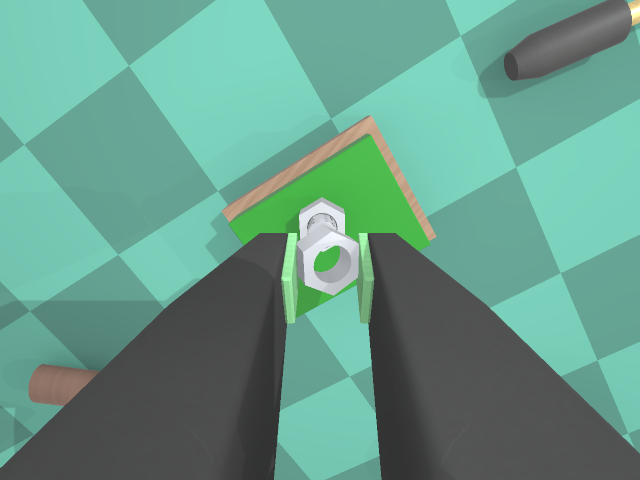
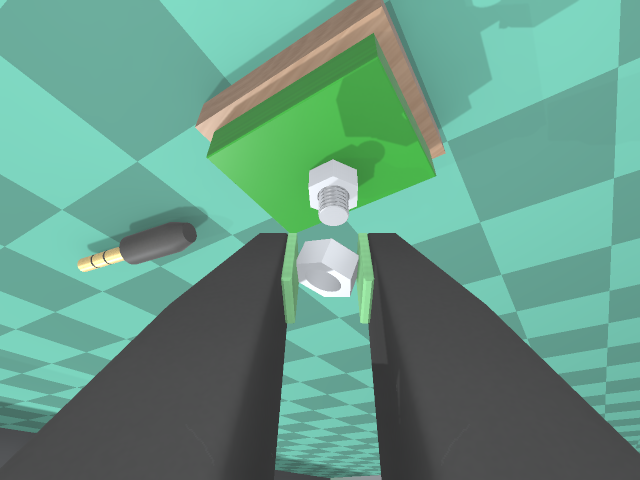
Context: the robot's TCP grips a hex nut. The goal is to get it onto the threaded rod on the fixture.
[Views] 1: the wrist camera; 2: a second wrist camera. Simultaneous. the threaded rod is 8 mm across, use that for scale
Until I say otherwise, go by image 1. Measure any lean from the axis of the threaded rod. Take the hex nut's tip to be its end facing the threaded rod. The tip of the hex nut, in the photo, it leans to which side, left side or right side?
left
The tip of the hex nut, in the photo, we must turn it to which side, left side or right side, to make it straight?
right
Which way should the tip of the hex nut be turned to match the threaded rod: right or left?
Right
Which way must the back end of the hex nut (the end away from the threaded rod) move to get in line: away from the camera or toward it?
Away from the camera
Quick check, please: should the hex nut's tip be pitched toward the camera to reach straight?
Yes
